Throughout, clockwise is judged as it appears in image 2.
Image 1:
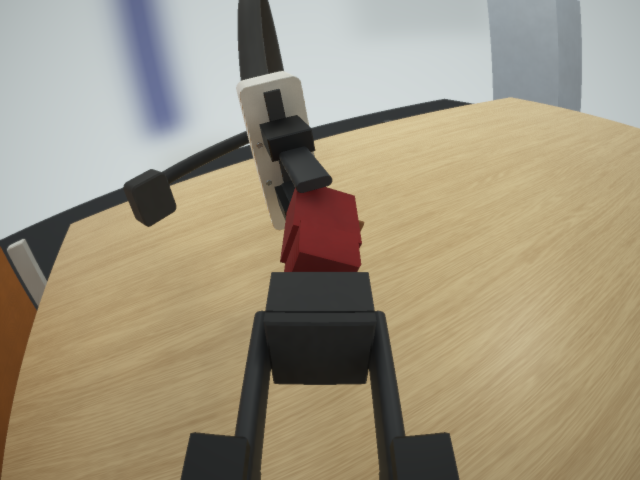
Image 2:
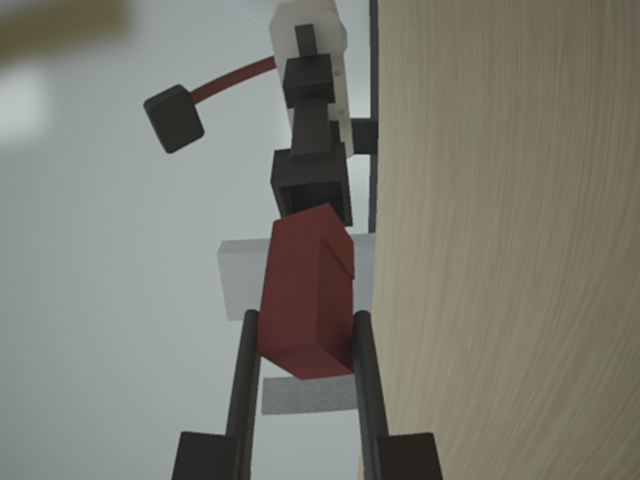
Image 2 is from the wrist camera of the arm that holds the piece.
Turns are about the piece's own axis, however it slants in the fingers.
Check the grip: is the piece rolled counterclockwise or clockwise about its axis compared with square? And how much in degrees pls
Counterclockwise, 28 deg
